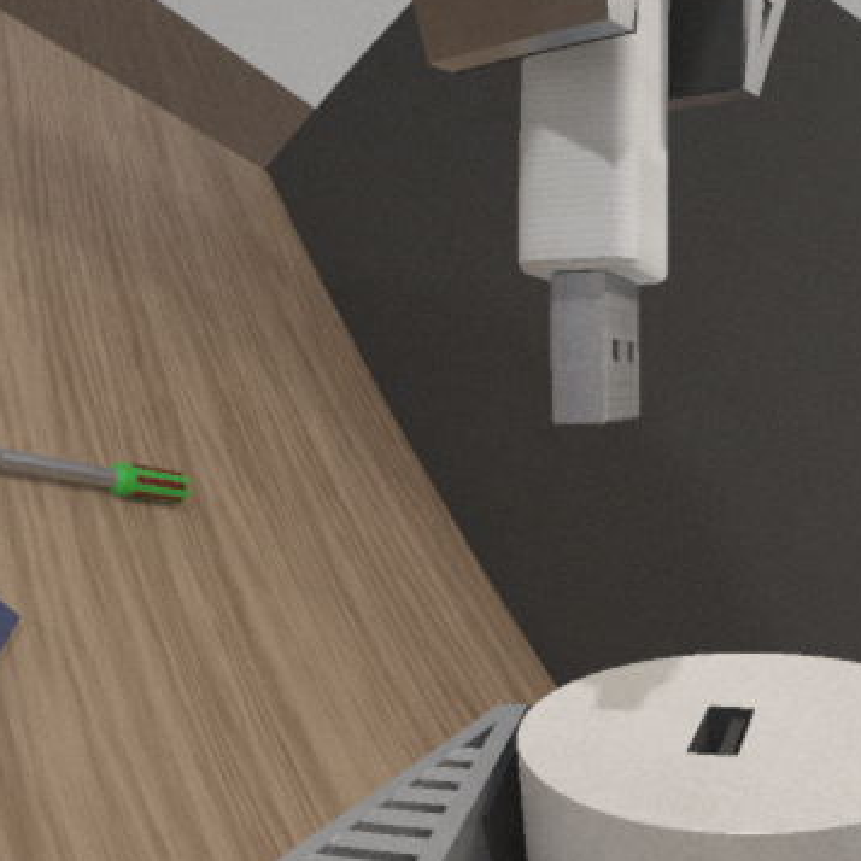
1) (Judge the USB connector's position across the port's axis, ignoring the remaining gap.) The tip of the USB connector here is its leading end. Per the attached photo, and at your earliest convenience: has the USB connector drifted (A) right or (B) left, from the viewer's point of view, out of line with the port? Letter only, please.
B
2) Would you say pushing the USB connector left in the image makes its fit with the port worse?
Yes
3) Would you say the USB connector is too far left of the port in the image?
Yes
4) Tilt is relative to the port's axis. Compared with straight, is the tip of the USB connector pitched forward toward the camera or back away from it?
The tip is pitched forward toward the camera.
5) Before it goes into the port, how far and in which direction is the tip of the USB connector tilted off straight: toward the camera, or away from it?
4.0° toward the camera
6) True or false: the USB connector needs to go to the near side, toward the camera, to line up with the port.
False
